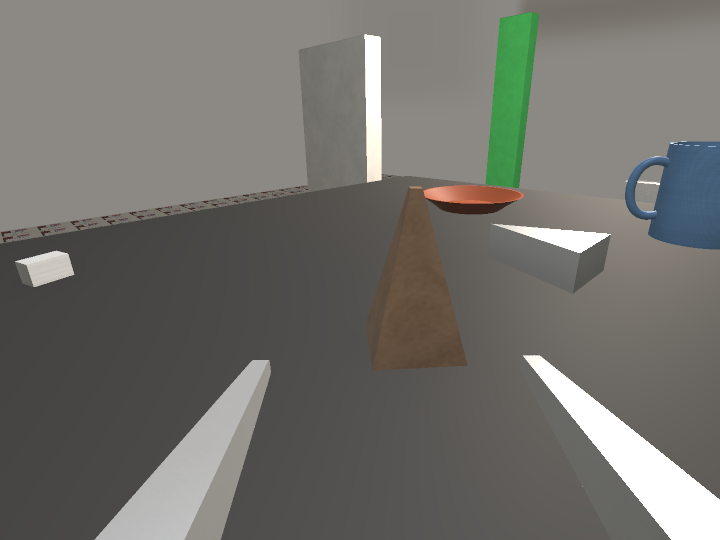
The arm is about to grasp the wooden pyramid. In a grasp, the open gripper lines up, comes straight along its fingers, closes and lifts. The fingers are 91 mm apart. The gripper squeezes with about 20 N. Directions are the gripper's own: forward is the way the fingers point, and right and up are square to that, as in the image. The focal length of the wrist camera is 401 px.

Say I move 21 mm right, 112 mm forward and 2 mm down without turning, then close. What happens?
It's held firmly, and lifts cleanly.

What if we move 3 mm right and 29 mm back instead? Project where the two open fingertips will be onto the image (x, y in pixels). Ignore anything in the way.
[260, 420] and [567, 416]

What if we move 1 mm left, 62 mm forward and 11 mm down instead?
[296, 314] and [472, 311]

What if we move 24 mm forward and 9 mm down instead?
[284, 350] and [497, 347]

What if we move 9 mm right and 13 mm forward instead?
[301, 346] and [532, 342]
